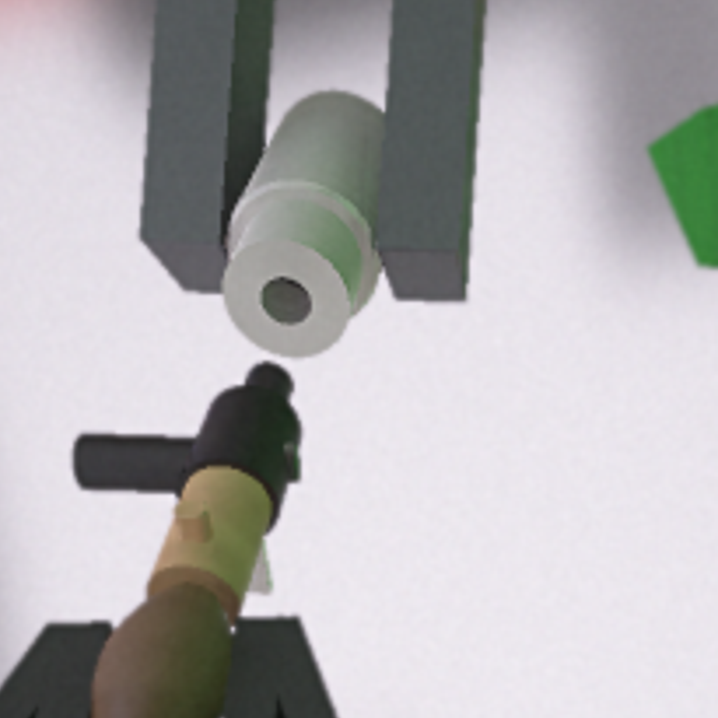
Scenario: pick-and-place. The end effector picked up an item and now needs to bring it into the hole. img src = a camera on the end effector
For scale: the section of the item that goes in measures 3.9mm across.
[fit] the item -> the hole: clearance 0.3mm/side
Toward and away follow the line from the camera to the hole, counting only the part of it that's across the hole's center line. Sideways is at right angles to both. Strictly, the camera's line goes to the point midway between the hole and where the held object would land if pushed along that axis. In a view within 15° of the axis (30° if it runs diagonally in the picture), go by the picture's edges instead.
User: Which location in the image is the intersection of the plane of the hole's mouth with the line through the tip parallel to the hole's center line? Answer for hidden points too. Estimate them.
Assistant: (296, 314)
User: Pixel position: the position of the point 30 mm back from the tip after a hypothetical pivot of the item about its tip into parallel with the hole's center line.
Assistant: (168, 655)
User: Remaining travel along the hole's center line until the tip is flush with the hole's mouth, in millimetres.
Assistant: 10.4 mm
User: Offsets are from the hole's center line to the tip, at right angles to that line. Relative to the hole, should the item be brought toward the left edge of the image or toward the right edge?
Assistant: It should be brought toward the left edge.
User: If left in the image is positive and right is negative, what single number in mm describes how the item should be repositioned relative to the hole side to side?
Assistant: +1.1 mm
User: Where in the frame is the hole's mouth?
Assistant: (286, 301)
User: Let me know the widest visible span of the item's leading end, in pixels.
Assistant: 50 px
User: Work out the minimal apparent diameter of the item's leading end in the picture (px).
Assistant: 40 px
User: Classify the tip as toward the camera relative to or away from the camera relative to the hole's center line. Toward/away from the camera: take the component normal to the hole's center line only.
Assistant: away
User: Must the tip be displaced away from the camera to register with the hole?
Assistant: no
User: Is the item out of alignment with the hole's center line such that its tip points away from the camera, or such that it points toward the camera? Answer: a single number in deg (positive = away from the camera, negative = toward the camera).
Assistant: 2
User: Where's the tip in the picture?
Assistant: (270, 381)
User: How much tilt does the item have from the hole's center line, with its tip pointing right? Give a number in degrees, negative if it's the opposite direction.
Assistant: -1
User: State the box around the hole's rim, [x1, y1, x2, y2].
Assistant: [260, 277, 311, 324]
